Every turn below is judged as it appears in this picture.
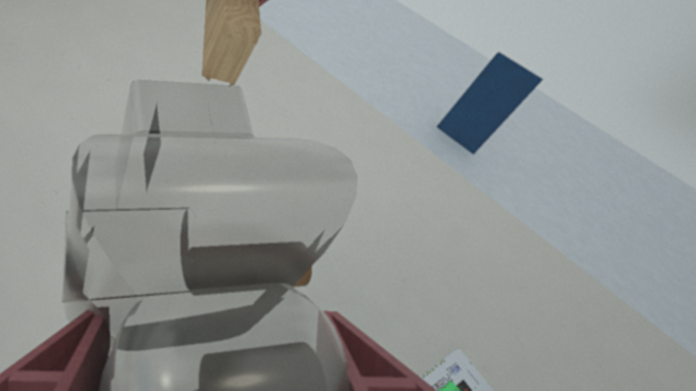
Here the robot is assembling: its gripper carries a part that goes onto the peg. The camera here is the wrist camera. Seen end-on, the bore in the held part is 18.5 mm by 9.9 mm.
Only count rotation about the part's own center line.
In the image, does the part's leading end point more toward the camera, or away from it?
Away
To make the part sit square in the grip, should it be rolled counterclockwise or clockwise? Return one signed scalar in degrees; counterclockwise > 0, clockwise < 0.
14.9
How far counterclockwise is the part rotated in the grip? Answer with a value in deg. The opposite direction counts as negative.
-14.9
